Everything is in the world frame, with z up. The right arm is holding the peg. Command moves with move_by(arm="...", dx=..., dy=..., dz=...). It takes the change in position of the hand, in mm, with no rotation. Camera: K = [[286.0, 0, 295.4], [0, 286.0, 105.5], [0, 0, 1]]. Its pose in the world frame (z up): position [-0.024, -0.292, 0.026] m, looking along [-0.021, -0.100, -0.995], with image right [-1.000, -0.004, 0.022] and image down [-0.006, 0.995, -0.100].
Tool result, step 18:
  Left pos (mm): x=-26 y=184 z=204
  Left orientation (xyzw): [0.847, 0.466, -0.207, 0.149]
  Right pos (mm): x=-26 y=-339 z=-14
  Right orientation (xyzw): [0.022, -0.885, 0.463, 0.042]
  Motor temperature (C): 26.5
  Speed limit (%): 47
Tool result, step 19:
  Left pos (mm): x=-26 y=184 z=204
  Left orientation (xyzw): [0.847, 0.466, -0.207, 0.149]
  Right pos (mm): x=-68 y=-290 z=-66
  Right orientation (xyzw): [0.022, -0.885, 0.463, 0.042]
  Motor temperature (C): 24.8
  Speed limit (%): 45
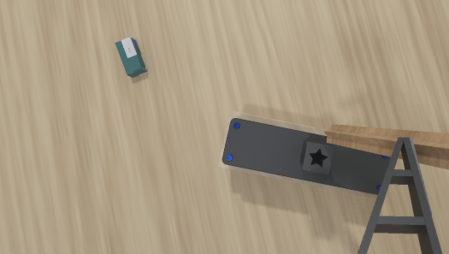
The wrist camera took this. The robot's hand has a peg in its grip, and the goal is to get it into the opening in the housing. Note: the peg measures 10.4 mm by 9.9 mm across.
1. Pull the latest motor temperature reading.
24.8 C
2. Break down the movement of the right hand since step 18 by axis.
x=-42 y=49 z=-52
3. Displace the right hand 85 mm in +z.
move_by(arm="right", dx=0, dy=0, dz=85)
